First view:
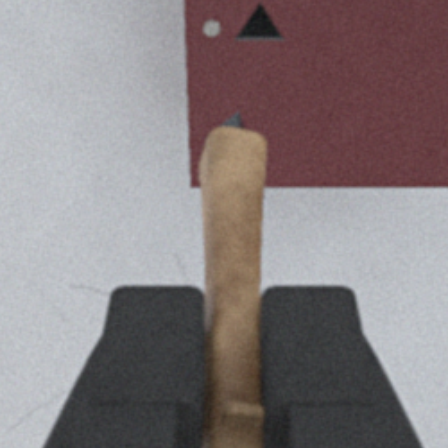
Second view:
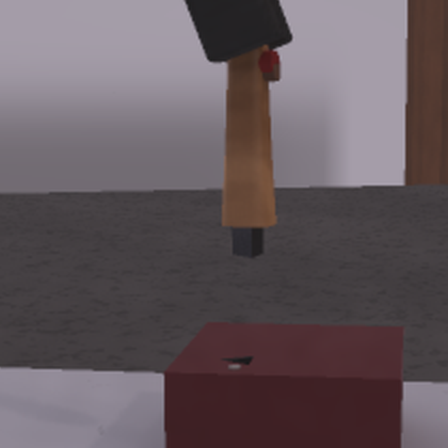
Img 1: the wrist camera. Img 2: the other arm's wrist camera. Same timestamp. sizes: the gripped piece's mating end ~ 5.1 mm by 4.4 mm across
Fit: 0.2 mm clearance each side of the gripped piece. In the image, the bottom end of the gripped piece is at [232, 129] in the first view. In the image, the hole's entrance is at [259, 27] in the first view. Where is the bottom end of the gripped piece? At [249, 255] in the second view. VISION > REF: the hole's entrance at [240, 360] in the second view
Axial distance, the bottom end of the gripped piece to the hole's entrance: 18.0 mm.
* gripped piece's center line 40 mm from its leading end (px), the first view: [232, 387]
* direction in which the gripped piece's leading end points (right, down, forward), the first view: [0.00, -0.76, 0.65]
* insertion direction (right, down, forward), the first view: [0.00, -0.76, 0.65]
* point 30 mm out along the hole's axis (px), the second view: [239, 178]
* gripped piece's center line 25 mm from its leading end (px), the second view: [248, 96]
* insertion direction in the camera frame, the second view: [0.01, 0.99, 0.17]
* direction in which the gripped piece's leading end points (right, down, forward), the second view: [0.01, 0.99, 0.17]
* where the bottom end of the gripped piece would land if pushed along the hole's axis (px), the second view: [249, 365]
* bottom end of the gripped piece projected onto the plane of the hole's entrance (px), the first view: [232, 41]
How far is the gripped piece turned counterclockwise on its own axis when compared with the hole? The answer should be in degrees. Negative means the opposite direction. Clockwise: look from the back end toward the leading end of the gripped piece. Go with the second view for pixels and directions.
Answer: -14
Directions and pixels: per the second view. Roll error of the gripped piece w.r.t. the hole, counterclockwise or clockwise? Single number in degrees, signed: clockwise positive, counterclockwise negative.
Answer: 14
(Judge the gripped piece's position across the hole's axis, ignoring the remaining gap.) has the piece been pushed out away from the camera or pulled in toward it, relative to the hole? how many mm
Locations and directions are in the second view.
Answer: pulled in toward the camera, 3.7 mm
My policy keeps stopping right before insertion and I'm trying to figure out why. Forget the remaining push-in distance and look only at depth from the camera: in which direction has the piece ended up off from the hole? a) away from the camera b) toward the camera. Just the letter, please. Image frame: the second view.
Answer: b
